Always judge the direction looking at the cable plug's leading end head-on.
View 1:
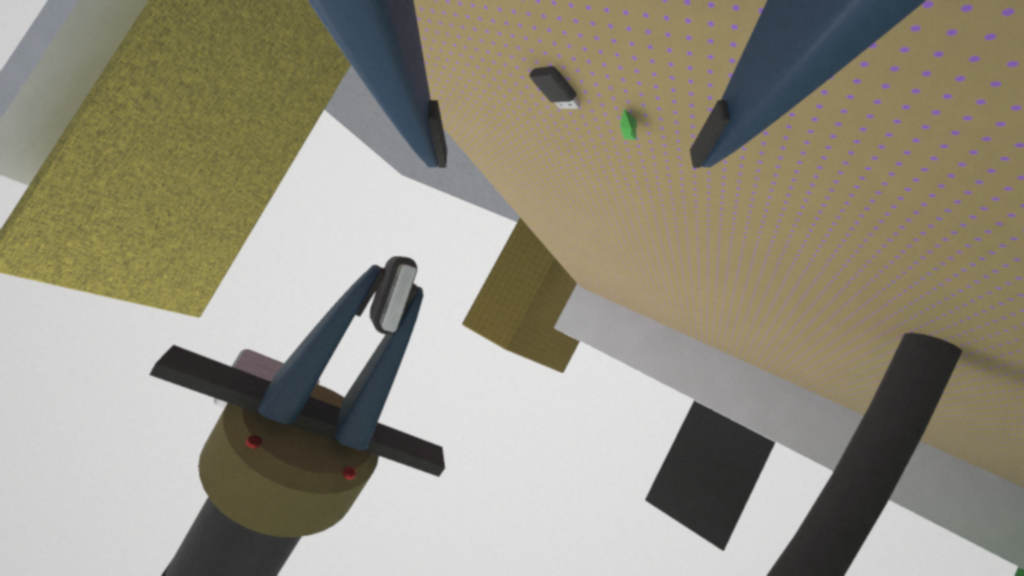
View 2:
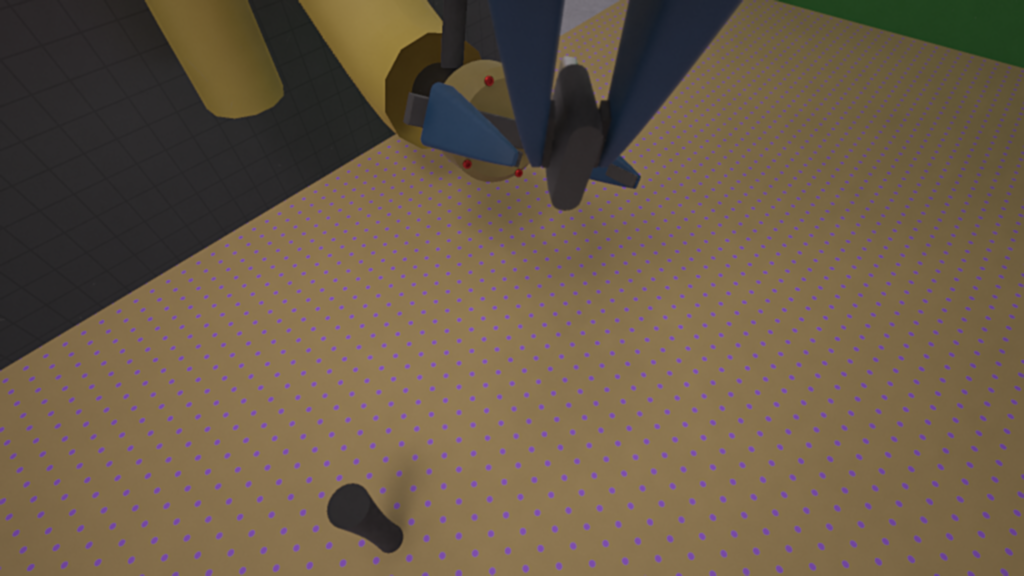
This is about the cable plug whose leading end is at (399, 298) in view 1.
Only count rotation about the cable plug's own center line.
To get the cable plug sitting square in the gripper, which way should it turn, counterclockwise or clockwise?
clockwise
